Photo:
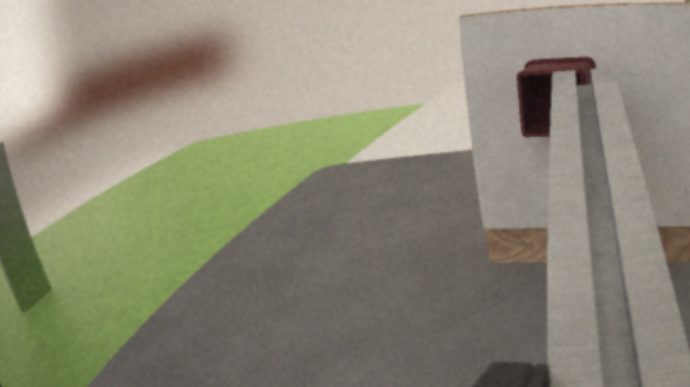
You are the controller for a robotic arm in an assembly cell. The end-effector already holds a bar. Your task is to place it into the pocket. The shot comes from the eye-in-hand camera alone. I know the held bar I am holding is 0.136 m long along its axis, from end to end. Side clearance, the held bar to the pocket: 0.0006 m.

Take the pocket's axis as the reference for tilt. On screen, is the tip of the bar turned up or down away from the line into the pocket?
up

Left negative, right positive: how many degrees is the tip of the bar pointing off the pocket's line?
-8°

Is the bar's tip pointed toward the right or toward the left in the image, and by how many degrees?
Toward the left, 8°

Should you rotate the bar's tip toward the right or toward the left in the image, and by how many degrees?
Toward the right, 8°

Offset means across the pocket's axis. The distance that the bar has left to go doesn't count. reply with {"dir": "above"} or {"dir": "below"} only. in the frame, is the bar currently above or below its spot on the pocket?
{"dir": "above"}

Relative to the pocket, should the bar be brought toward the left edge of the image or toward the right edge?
It should be brought toward the left edge.
